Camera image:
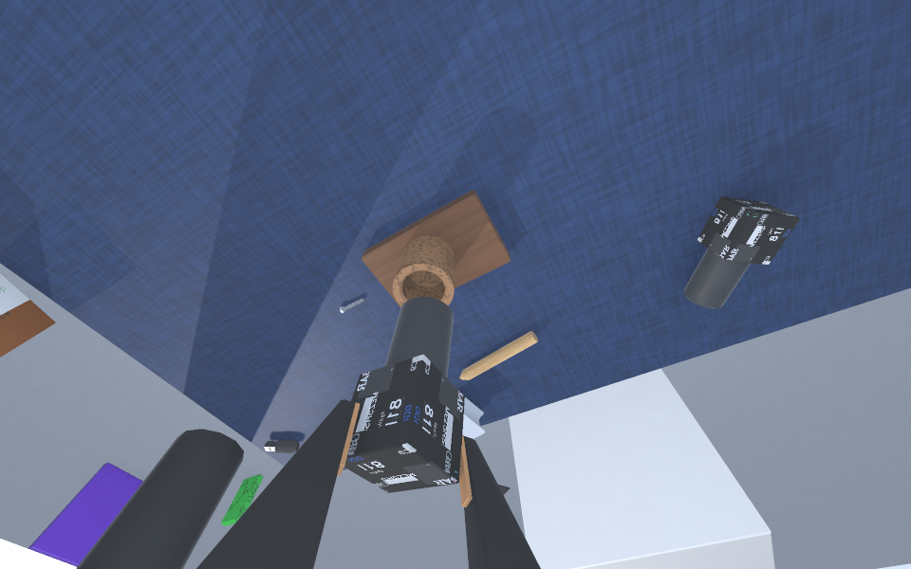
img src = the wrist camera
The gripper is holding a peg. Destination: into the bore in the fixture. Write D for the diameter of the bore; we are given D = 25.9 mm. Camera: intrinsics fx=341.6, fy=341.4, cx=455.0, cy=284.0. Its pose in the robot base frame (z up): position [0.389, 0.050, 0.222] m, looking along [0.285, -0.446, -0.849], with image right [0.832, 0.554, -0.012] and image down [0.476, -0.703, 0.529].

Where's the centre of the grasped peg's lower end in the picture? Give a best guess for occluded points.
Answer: [427, 313]
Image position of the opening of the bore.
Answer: [423, 290]
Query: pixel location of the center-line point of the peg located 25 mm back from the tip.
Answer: [419, 355]
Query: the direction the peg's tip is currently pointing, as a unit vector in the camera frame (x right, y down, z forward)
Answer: [0.08, -0.65, 0.76]
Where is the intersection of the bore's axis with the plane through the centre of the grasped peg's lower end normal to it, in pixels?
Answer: [415, 335]
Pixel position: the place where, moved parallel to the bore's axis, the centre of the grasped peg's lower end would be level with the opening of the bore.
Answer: [433, 270]
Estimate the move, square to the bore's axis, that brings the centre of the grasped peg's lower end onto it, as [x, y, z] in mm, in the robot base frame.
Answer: [2.4, -15.2, 0.0]
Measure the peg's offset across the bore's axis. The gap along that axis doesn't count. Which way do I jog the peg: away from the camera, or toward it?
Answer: away
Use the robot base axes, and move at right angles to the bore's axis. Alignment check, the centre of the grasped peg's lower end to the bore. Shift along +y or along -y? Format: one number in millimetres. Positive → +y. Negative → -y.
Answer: -15.2
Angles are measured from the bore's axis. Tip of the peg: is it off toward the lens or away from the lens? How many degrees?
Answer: Toward the lens, 9°
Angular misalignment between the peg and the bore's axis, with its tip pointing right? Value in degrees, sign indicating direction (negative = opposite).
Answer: 2
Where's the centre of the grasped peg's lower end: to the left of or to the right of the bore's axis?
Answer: right
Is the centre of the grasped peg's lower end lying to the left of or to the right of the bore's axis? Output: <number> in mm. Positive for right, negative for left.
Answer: 3.9
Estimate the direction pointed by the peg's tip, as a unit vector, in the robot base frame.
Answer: [-0.03, 0.16, -0.99]
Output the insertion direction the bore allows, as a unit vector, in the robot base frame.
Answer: [0.00, 0.00, -1.00]
